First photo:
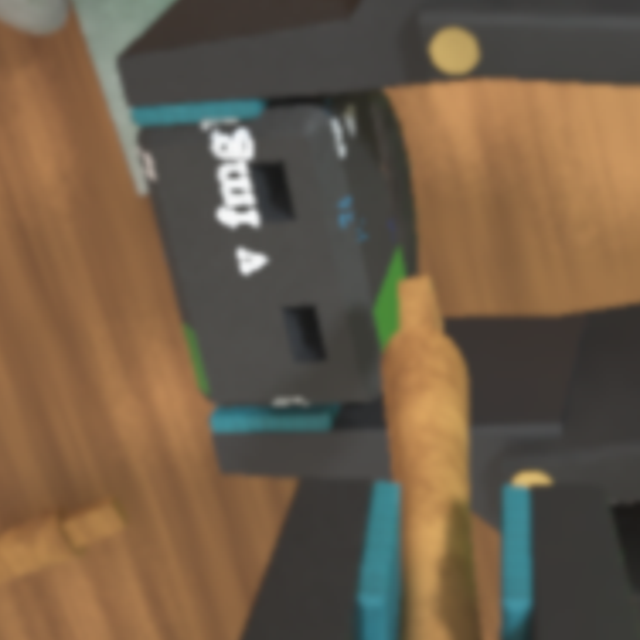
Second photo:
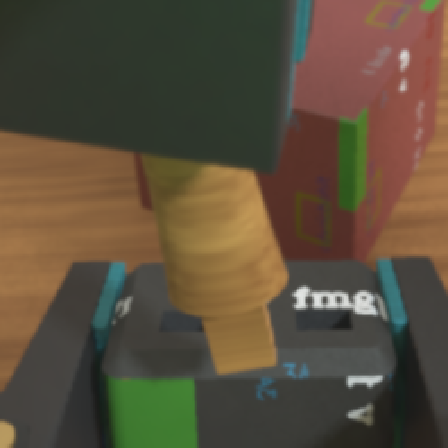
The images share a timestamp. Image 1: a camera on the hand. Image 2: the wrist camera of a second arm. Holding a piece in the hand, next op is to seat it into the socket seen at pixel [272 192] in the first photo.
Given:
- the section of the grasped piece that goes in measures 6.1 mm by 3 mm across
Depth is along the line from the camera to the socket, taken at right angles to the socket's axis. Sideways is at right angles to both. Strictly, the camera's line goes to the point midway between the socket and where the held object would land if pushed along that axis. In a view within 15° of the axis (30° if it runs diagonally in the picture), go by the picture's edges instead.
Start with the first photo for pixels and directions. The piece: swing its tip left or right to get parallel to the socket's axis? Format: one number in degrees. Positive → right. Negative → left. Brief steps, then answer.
Tip at [420, 301]
30 mm back along its center line: [434, 537]
If it were straight, that would be at [351, 504]
The difference has a component of 90.4 px right
At about 12.58 px/mm, that's 90.4 / 12.58 = 7.2 mm
Its tail end leans asin(7.2 / 30) = 14° that way, so its tip points left
Final answer: 14
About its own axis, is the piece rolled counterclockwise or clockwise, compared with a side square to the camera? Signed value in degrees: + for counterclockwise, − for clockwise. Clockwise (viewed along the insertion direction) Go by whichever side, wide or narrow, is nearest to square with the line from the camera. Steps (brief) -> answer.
Across its tip, its midline runs from [405, 304] to [435, 298]
Square to the camera, that would run from [405, 302] to [435, 300]
So it's rolled about 10° counterclockwise
Final answer: 10
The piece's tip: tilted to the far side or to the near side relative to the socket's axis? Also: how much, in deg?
Near side, 1 degree
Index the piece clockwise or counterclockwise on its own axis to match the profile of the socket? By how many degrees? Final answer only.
Clockwise, 2 degrees
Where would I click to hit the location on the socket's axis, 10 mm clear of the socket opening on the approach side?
[244, 241]
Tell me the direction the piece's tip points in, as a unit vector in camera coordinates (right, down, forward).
[-0.05, -0.44, 0.90]
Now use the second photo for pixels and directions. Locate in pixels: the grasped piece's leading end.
[246, 358]
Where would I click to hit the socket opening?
[323, 319]
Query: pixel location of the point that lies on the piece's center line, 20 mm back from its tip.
[210, 214]
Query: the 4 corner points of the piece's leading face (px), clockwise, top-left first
[217, 350], [274, 341], [276, 366], [217, 375]
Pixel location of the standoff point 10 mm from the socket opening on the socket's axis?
[323, 249]
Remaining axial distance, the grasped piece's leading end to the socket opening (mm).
7.6 mm
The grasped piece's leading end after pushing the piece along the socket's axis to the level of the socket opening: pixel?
[248, 417]
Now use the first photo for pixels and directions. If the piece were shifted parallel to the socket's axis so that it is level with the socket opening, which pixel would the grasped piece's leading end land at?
[434, 261]
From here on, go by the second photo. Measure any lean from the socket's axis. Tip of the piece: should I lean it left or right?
Left.
